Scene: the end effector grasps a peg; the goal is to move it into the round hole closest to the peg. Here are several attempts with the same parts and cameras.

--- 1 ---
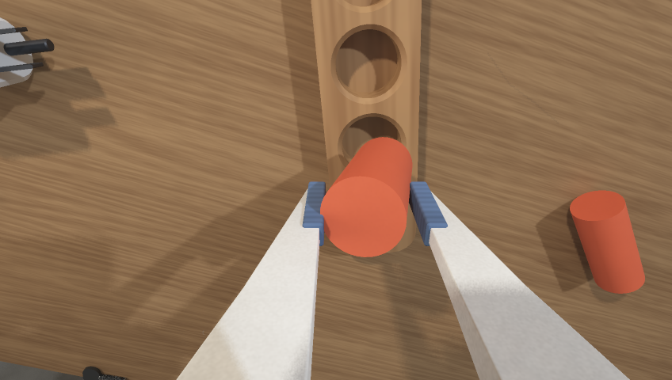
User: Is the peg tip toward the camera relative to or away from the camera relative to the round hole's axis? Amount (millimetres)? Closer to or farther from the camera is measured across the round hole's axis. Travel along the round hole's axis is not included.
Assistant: away, 1 mm

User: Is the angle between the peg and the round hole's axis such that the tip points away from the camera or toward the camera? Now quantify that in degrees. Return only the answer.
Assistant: away, 12°

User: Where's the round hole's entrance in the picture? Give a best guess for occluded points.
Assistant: [371, 147]

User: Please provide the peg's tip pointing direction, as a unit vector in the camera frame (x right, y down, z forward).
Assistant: [0.22, -0.32, 0.92]

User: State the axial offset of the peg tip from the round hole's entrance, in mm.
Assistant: 21 mm

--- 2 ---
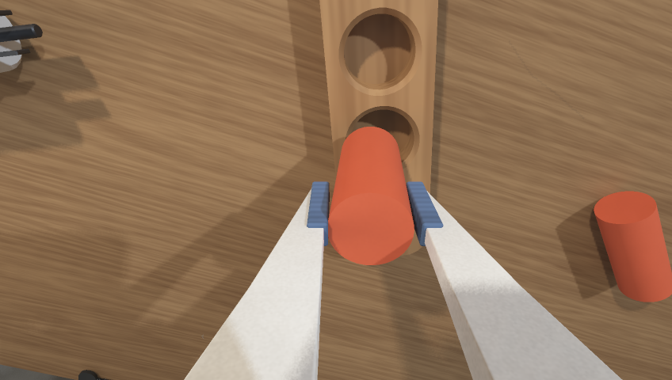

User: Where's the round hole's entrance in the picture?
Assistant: [382, 142]

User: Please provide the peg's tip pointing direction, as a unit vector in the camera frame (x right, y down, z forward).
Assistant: [0.08, -0.46, 0.88]

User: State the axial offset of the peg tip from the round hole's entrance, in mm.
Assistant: 10 mm
